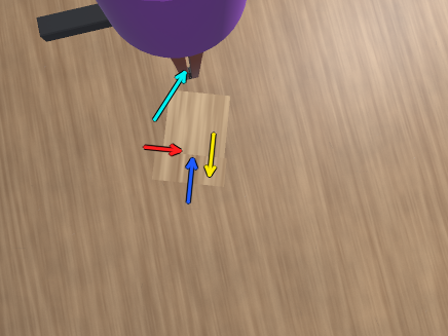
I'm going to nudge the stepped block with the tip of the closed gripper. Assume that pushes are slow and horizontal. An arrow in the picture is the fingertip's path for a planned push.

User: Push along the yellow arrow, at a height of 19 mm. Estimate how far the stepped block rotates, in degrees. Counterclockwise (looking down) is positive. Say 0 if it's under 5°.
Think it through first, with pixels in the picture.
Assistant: The push goes from [213, 134] to [209, 175].
In the picture, it goes mostly down.
The center of mass is at [193, 152].
The push's line passes right of the center of mass.
Pushing down, right of the center of mass, turns it clockwise.
Answer: -27
